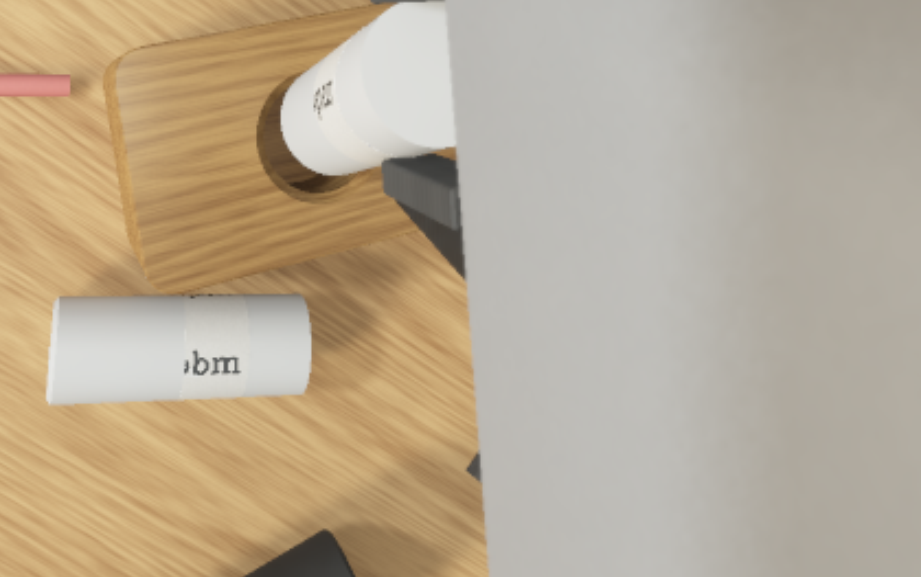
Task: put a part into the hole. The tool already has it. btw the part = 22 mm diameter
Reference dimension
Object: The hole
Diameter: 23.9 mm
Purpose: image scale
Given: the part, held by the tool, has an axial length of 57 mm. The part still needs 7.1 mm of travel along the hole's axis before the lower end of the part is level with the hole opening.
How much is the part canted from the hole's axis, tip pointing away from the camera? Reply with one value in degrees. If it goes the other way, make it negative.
2.6
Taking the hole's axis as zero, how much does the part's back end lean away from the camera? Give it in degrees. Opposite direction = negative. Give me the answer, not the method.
-2.6
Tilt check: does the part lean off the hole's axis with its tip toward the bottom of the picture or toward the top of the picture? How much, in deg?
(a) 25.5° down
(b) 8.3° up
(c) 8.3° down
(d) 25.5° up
c
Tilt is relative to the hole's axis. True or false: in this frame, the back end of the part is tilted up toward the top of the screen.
True
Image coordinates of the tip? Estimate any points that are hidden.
(332, 119)
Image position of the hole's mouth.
(321, 135)
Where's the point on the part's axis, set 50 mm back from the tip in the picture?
(416, 78)
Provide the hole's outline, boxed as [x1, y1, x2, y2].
[265, 77, 375, 193]
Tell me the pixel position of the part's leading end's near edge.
(285, 114)
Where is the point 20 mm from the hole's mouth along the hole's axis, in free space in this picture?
(350, 139)
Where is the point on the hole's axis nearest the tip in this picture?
(330, 136)
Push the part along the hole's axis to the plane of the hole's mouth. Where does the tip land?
(323, 119)
